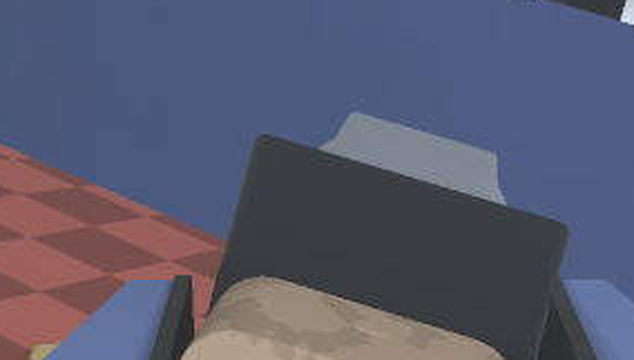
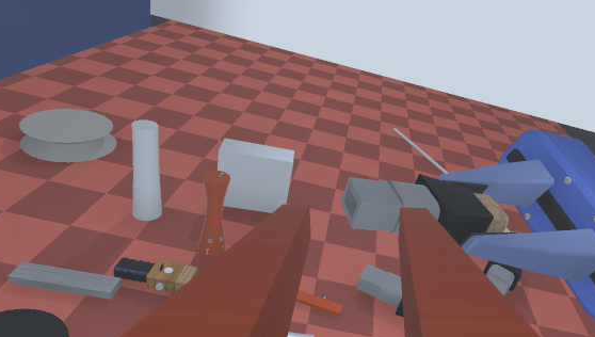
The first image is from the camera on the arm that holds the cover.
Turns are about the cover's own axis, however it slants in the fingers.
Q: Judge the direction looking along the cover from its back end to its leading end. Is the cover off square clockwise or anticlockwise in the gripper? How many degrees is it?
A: 15° clockwise
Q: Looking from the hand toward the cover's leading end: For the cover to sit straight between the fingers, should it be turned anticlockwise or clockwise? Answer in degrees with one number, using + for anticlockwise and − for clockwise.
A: 15
